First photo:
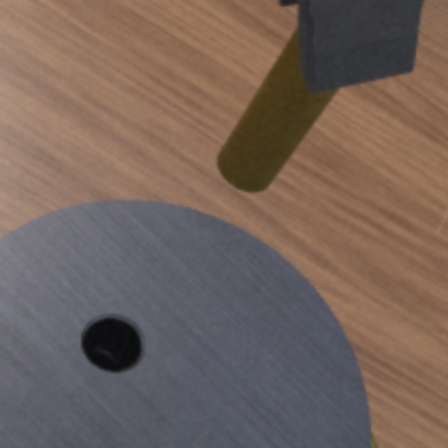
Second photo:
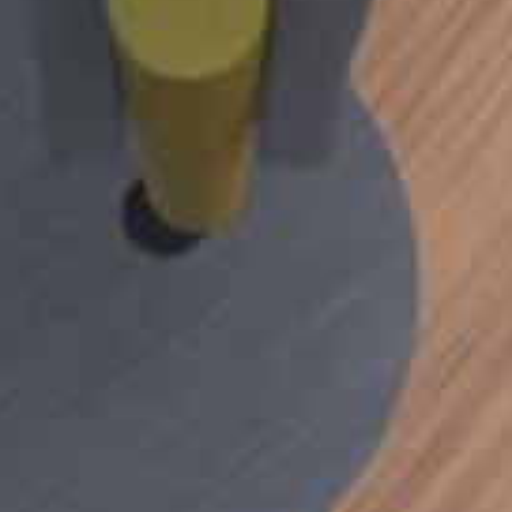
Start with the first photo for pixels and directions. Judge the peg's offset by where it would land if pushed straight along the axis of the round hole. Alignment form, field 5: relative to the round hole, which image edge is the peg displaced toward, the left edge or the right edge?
Right edge
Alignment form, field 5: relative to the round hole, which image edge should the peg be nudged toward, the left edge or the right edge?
Left edge
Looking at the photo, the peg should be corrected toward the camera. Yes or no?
Yes
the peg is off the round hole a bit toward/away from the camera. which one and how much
away, 10 mm
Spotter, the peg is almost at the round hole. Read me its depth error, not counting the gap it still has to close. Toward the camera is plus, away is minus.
-10 mm
